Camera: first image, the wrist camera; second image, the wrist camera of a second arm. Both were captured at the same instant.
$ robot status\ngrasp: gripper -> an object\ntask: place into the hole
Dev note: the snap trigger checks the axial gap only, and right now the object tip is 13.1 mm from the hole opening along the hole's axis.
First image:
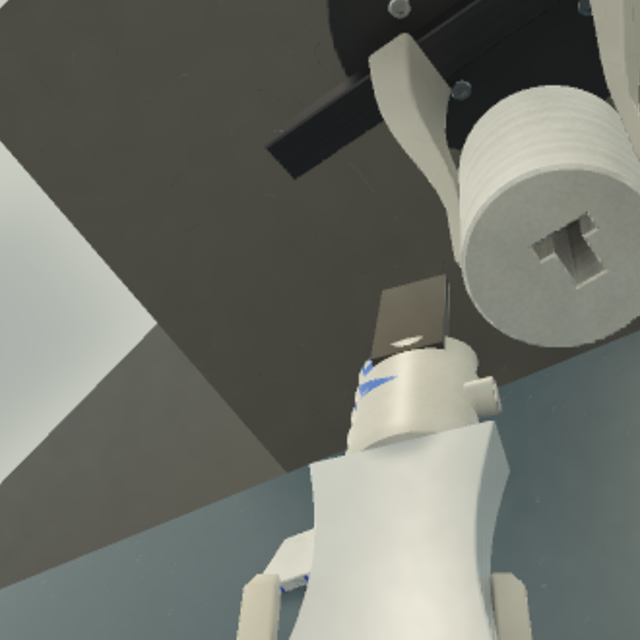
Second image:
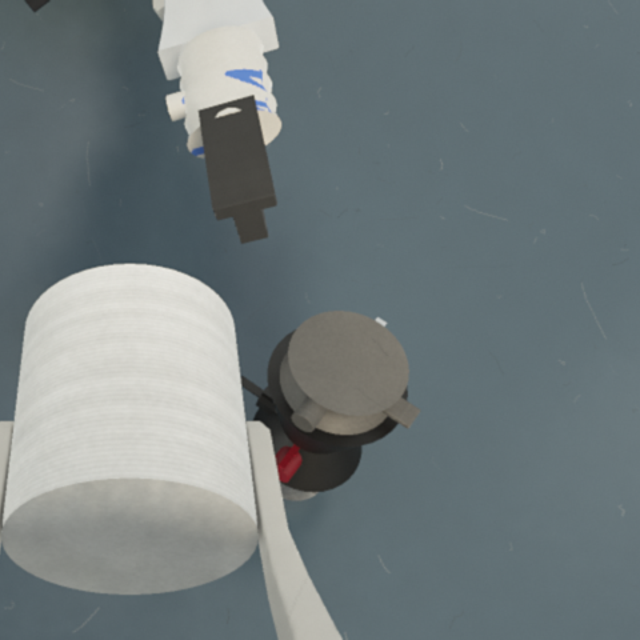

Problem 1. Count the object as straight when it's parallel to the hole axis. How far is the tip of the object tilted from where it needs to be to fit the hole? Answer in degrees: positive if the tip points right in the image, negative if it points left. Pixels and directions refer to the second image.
+2°

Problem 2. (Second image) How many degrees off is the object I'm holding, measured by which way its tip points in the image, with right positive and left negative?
2°

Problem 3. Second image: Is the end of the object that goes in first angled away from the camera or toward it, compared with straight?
away

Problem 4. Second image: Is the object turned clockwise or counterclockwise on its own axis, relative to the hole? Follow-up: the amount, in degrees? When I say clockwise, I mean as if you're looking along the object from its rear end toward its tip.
Clockwise, 18°

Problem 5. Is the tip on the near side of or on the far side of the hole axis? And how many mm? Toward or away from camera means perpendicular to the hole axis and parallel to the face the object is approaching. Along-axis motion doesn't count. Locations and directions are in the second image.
Near side, 9.4 mm
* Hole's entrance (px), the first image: (575, 255)
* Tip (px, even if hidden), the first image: (423, 310)
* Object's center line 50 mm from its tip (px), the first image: (406, 501)
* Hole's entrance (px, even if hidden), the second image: (117, 335)
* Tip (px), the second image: (249, 222)
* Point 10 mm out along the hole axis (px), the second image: (117, 288)
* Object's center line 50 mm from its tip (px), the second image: (214, 28)
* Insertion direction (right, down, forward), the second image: [0.00, 0.75, -0.66]
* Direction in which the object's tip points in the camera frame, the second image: [0.04, 0.81, -0.58]
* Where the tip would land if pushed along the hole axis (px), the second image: (258, 283)
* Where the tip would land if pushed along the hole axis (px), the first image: (424, 267)

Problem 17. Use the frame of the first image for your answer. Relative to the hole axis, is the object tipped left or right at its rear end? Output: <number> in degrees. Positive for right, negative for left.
-1

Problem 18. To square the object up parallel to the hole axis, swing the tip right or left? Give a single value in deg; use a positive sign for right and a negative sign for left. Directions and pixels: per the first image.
-1
